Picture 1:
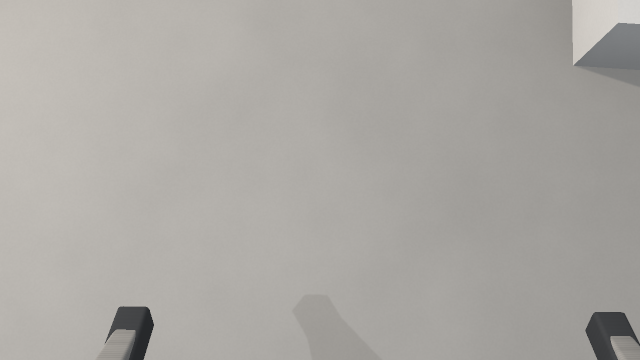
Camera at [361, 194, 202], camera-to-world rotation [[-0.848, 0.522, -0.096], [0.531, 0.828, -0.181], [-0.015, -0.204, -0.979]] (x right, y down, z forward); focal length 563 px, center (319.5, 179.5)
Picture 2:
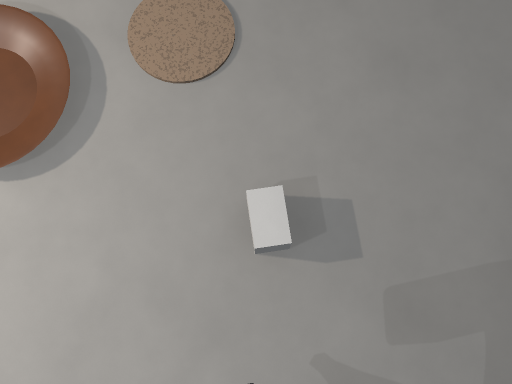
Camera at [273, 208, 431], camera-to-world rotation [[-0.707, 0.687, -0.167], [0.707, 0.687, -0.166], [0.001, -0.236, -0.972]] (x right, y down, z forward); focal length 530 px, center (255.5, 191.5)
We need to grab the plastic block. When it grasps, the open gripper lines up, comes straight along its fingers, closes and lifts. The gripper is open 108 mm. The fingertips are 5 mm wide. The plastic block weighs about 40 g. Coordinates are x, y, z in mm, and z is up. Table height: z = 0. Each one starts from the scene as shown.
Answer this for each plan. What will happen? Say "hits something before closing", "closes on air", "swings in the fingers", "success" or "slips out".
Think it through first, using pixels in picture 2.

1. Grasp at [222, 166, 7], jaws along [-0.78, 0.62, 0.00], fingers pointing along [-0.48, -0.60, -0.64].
Open fingertips: [197, 244] and [330, 228]
Their height above the table: 7 mm
Way in: clear.
The fingers overlap it by 18 mm from their tips.
Width at the pads: 28 mm
Once gripped, the pads press on it head-on.
Weight: about 40 g
Center of mass: [268, 220]
The pads can hold that.
Answer: success

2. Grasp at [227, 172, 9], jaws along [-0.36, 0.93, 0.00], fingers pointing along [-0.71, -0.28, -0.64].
Open fingertips: [204, 219] and [328, 273]
Their height above the table: 9 mm
Way in: clear.
The fingers overlap it by 13 mm from their tips.
They meet a corner or a slope.
That's too steep for friction to hold.
Answer: slips out
